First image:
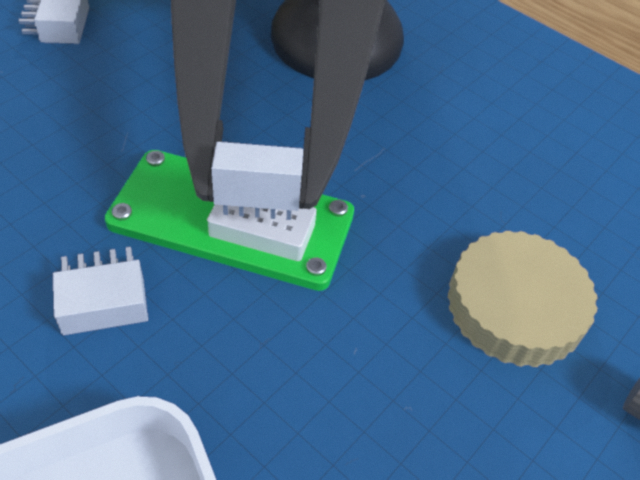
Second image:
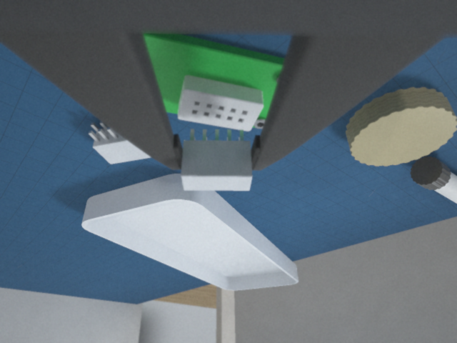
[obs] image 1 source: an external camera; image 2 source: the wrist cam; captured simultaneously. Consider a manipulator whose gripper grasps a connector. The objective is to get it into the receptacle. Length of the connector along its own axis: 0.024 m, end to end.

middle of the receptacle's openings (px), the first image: [262, 213]
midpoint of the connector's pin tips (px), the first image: [258, 209]
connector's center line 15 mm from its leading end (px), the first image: [258, 178]
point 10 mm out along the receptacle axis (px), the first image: [262, 194]
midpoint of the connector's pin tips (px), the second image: [217, 134]
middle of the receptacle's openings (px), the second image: [219, 112]
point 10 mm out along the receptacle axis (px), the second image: [219, 131]
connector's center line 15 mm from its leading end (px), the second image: [216, 164]
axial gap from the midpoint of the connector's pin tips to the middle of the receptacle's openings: 7.7 mm
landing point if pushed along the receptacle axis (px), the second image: [217, 120]
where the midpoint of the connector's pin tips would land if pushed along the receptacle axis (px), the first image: [258, 224]
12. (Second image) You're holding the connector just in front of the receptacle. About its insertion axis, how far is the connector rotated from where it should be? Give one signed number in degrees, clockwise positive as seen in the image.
-14°
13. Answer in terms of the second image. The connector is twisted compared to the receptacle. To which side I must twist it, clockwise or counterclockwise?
Clockwise
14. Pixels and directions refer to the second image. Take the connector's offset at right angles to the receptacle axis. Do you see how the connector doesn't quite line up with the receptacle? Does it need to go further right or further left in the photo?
It needs to go further right.
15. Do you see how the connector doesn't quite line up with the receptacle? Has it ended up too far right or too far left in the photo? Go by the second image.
It's ended up too far left.
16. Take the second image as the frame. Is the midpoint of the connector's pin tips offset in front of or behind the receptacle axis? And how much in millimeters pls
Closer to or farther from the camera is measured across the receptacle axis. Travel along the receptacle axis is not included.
behind, 4.9 mm
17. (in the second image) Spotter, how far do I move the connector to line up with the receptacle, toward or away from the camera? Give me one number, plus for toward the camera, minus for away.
+4.9 mm
